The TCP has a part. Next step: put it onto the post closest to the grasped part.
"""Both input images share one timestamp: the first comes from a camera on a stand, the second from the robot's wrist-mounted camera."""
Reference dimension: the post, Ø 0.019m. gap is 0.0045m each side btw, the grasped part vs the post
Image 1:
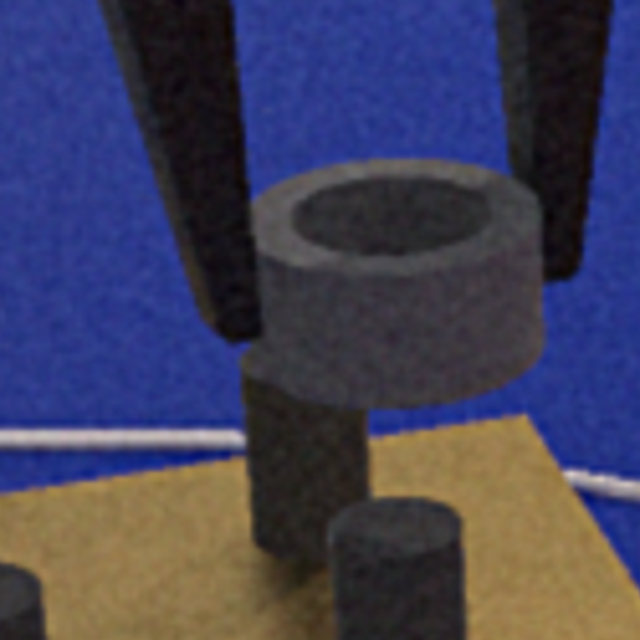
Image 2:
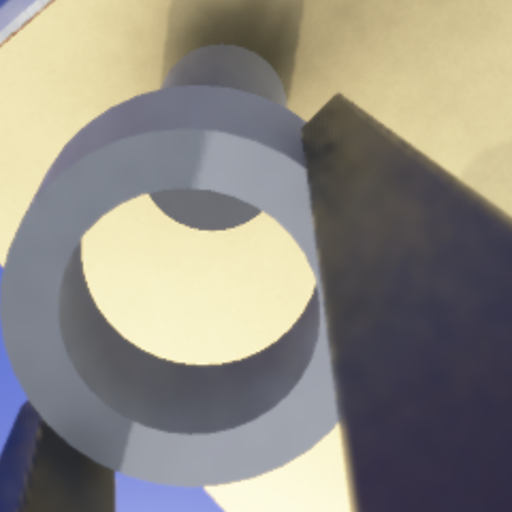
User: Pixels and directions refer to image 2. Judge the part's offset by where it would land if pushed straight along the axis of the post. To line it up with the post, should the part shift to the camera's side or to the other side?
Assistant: the camera's side

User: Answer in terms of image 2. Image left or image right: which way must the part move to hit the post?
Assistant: Image left

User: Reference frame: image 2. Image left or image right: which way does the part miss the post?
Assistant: Image right
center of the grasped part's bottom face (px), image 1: x=398, y=347
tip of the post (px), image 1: x=395, y=526
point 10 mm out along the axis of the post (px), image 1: x=392, y=462
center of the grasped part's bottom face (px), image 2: x=200, y=254
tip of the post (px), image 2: x=211, y=162
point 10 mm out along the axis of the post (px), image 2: x=206, y=183
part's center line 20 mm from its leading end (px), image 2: x=188, y=314
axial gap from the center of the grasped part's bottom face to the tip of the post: 26 mm
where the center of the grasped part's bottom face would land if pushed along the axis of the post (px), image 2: x=212, y=191
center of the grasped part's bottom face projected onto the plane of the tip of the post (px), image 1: x=407, y=513

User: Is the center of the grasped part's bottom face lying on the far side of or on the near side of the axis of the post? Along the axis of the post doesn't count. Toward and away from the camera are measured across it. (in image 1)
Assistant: far side

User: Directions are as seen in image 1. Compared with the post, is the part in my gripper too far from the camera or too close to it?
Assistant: It's too far from the camera.
